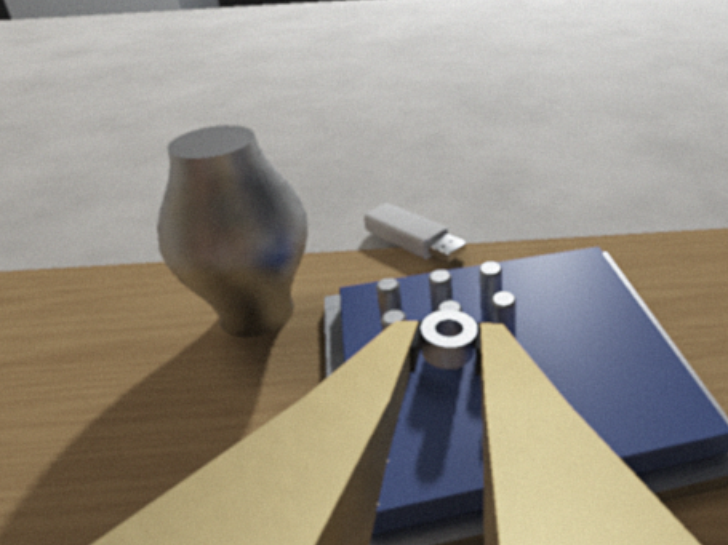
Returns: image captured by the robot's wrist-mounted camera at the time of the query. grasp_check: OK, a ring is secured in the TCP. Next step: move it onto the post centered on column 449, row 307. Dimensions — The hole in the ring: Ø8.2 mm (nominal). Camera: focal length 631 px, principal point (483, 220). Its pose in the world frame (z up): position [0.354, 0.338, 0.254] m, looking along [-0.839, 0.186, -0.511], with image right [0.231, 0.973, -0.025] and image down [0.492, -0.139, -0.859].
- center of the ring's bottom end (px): (447, 350)
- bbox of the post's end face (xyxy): [440, 301, 459, 313]
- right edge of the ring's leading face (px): (474, 350)
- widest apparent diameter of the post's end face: 19 px
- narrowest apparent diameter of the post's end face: 12 px
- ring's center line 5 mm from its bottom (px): (448, 336)
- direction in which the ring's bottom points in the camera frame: [-0.07, 0.87, 0.49]
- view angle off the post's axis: 52°
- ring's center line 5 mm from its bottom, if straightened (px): (446, 337)

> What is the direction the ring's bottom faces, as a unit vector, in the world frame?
[0.00, -0.10, -1.00]

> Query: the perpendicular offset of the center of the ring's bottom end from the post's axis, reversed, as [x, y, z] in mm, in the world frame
[-20.8, 4.3, 0.0]

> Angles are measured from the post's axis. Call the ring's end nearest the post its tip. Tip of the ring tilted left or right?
Left

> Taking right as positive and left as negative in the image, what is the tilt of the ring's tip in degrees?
-6°

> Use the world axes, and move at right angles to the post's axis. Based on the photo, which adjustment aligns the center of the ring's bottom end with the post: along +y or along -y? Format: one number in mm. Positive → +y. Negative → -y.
4.3

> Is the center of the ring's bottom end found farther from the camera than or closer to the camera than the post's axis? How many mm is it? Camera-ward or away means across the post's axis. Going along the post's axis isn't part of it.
closer, 21.2 mm

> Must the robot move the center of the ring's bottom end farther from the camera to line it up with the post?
yes

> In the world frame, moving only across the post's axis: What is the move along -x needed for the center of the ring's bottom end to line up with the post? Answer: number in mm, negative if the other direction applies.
20.8

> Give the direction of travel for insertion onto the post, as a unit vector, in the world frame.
[0.00, 0.00, -1.00]
